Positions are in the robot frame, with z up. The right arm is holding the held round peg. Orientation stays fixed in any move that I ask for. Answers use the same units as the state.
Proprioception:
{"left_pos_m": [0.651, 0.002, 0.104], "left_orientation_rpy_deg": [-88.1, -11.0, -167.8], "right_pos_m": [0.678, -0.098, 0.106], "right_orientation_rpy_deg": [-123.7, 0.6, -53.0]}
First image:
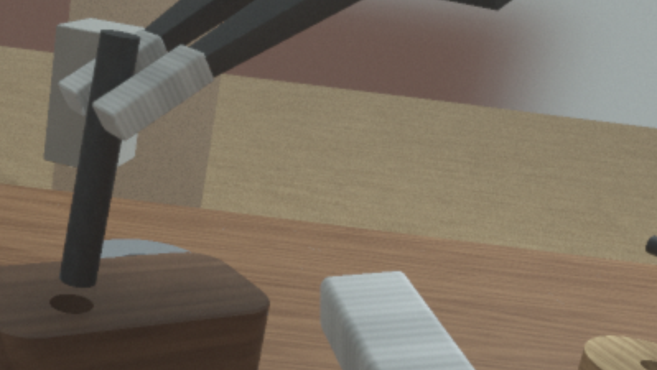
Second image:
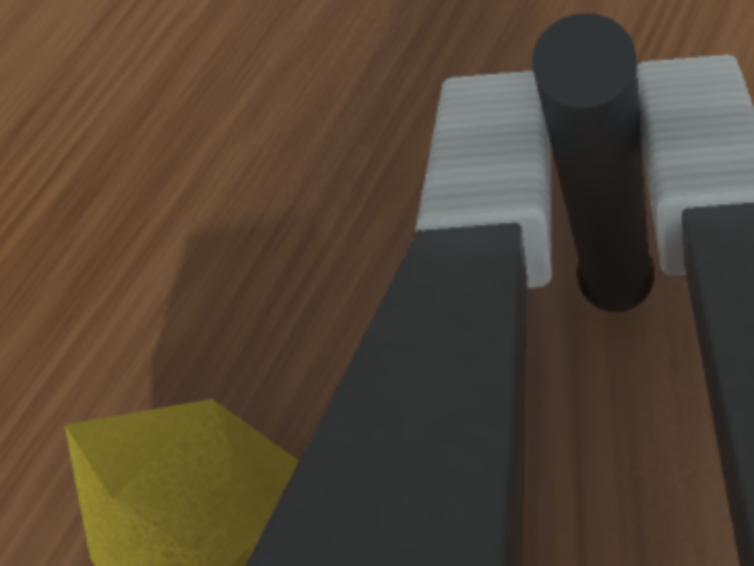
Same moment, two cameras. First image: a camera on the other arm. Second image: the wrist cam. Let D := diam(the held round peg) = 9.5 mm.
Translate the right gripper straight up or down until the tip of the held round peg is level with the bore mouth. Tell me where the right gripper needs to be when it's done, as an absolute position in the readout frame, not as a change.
[0.678, -0.098, 0.099]
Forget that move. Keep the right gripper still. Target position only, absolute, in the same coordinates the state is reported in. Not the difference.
[0.678, -0.098, 0.106]
